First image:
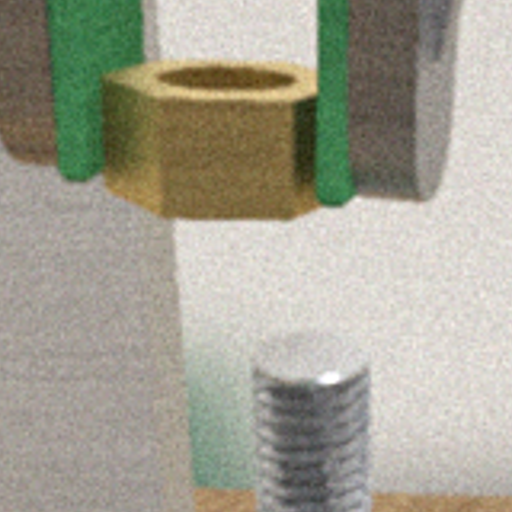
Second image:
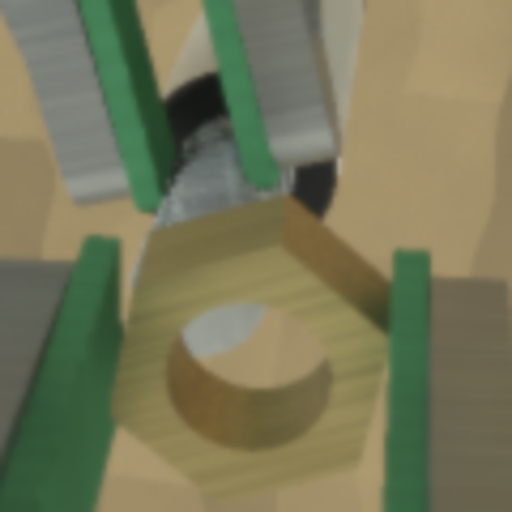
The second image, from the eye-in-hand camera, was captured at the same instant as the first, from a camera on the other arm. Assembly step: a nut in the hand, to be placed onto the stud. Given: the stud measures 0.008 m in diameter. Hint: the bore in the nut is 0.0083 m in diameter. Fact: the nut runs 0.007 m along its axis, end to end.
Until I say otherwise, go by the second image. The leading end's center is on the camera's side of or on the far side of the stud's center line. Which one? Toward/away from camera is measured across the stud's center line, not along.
camera's side

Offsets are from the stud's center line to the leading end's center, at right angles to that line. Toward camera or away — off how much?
3.4 mm toward the camera.

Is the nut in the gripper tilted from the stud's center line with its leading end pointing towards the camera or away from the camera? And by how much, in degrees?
towards, 6 degrees

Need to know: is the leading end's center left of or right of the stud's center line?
right

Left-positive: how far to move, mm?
3.5 mm

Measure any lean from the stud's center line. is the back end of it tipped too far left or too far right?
right
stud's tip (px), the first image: (311, 353)
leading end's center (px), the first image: (228, 195)
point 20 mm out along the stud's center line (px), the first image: (304, 37)
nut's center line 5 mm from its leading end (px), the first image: (227, 110)
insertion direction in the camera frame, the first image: [-0.02, 0.83, 0.55]
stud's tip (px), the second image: (198, 293)
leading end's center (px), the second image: (258, 318)
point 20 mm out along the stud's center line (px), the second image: (157, 424)
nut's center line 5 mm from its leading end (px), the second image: (251, 362)
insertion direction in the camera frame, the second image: [0.01, -0.36, 0.93]
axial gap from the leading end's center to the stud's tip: 11.0 mm
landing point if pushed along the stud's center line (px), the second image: (272, 254)
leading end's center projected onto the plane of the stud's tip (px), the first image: (236, 361)

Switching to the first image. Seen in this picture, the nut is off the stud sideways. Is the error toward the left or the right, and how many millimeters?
Toward the left, 4.8 mm

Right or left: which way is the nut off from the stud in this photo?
It's off to the left.
